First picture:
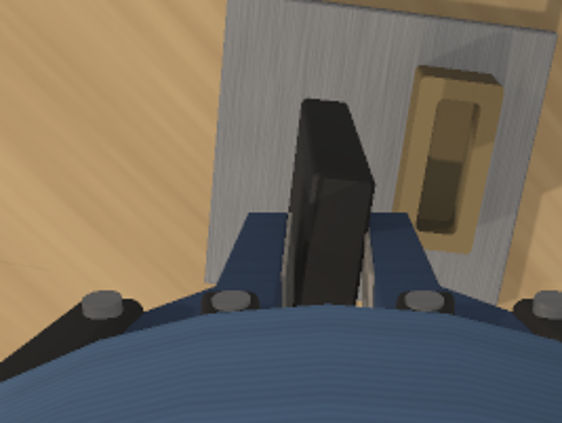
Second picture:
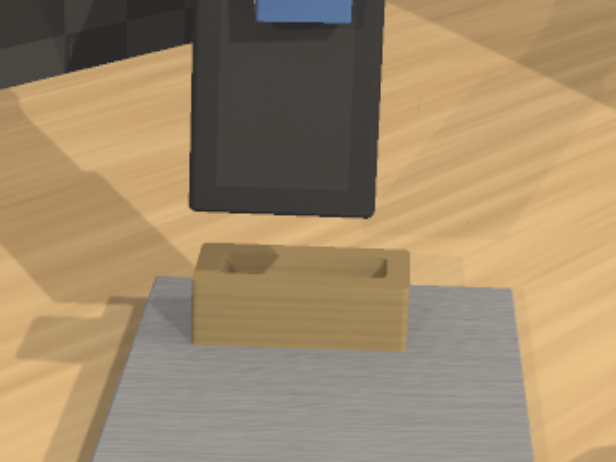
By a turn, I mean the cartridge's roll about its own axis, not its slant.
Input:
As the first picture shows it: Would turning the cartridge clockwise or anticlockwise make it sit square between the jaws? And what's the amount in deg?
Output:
7.4 deg anticlockwise
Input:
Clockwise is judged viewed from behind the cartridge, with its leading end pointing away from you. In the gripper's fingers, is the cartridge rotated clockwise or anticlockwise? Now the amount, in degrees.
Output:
7.4 deg clockwise
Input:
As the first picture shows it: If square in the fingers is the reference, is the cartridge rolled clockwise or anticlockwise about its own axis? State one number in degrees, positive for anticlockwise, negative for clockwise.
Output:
-7.4
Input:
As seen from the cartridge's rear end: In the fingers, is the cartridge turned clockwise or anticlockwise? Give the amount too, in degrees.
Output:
7.4 deg clockwise
